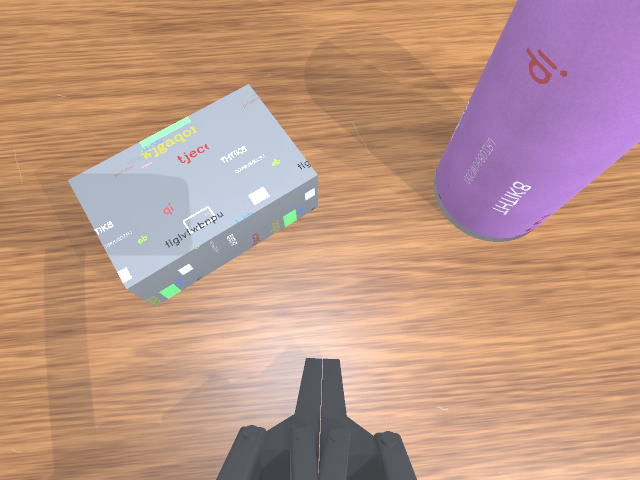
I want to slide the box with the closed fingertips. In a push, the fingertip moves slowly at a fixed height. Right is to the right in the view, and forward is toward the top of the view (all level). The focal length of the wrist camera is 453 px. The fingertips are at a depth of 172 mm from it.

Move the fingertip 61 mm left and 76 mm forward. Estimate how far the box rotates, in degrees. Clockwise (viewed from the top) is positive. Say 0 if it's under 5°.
30

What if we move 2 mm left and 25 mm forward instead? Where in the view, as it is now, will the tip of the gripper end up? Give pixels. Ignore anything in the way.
(316, 314)

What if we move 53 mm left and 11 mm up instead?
(172, 378)

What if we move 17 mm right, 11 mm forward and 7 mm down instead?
(363, 353)

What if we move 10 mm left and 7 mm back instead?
(295, 398)
